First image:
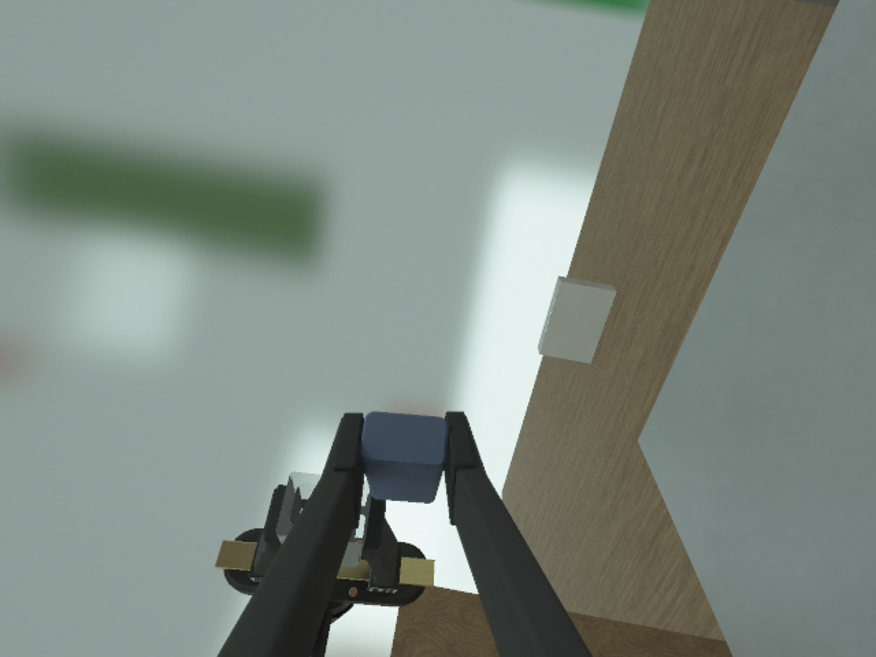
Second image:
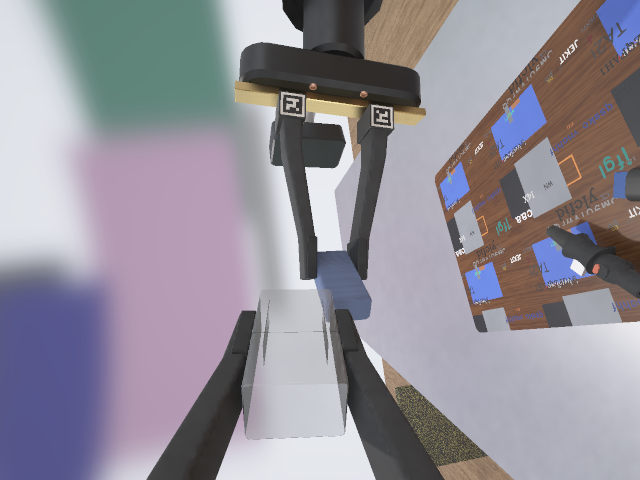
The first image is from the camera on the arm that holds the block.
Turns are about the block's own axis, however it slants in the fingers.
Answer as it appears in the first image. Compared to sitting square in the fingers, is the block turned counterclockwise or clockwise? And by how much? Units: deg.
clockwise, 6°

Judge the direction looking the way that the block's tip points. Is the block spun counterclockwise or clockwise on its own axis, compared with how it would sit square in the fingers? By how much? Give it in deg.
clockwise, 6°

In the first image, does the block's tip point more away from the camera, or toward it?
away

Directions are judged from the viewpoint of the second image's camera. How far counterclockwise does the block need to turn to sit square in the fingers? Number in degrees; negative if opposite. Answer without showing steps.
-6
